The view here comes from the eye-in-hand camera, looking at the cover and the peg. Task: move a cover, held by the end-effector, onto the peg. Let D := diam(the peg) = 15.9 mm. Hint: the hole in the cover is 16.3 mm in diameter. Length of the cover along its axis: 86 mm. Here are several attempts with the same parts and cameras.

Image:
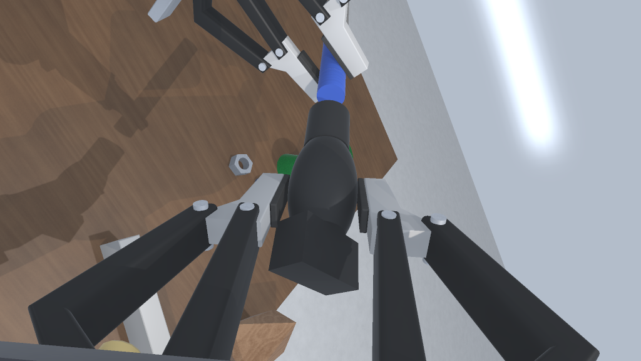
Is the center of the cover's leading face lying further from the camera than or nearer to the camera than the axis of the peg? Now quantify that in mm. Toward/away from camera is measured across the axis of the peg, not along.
0.0 mm
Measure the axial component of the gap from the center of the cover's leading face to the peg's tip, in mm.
16.8 mm

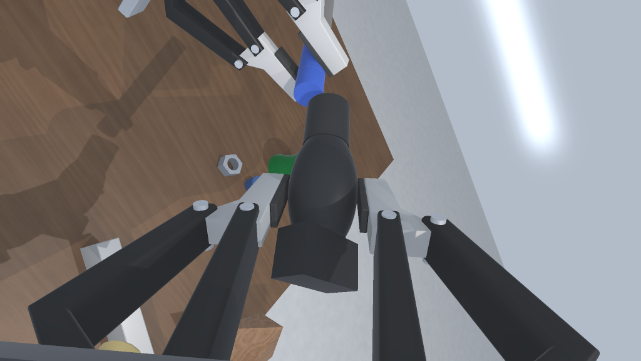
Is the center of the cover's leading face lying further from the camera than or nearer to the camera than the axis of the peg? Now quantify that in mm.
Nearer, 2.1 mm
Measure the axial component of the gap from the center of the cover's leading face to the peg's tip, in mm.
11.4 mm

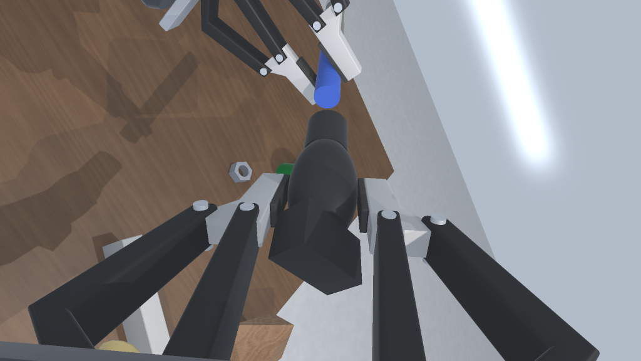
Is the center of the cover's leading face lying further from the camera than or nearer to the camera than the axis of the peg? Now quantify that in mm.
Nearer, 0.3 mm
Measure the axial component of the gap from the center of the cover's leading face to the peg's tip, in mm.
27.9 mm

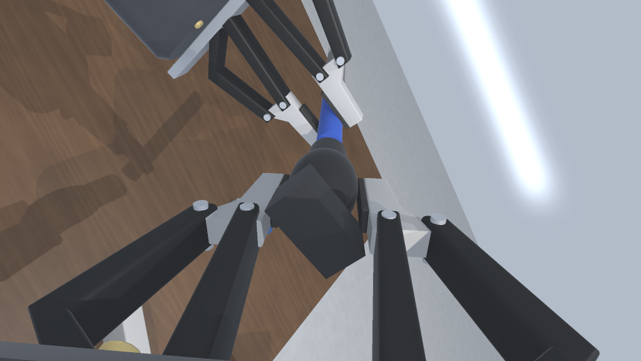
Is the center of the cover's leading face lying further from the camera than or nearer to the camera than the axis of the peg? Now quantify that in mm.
Nearer, 1.6 mm
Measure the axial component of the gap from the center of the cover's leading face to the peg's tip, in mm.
13.5 mm
